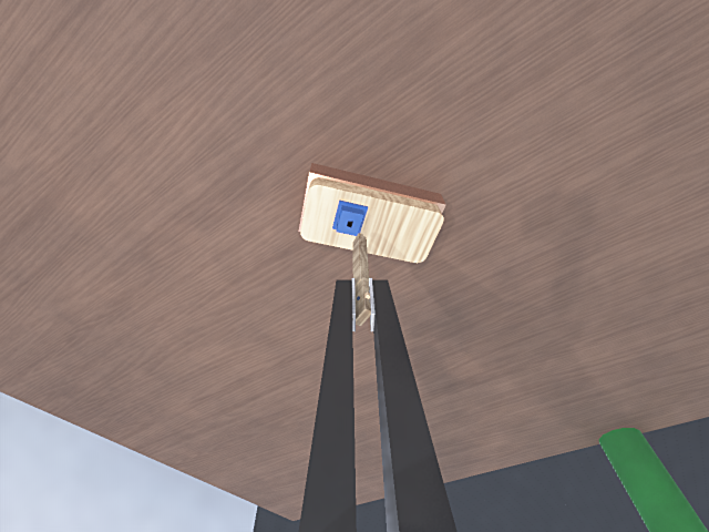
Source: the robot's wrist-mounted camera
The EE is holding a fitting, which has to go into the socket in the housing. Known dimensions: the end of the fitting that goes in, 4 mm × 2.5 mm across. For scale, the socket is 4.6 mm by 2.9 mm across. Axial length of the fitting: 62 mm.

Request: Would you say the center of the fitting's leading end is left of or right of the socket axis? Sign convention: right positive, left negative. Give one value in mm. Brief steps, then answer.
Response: Tip at [359, 235], socket at [349, 224]
Gap along the axis ≈ 5.5 mm
Pushed straight in, it lands at [358, 229]
Its miss has a component of 8.9 px right
Scale that way ≈ 1.81 px/mm
Offset = 8.9 / 1.81 = 4.9 mm
=> 4.9
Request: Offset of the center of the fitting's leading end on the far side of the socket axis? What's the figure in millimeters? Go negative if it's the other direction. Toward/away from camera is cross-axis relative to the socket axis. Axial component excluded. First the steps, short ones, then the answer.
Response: Tip at [359, 235], socket at [349, 224]
Gap along the axis ≈ 5.5 mm
Pushed straight in, it lands at [358, 229]
Its miss has a component of 6.1 px away from the camera
Scale that way ≈ 1.58 px/mm
Offset = 6.1 / 1.58 = 3.9 mm
=> 3.9
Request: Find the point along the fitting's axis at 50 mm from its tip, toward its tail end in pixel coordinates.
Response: [361, 297]
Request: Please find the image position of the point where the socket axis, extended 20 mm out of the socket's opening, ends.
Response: [350, 244]
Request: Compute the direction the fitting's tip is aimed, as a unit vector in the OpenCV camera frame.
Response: [0.00, -0.62, 0.78]
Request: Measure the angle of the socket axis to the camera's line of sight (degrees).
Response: 30°
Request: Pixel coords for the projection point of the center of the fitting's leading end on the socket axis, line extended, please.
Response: [349, 229]
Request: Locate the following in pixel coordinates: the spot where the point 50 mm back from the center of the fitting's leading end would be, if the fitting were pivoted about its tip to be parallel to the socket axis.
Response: [362, 297]
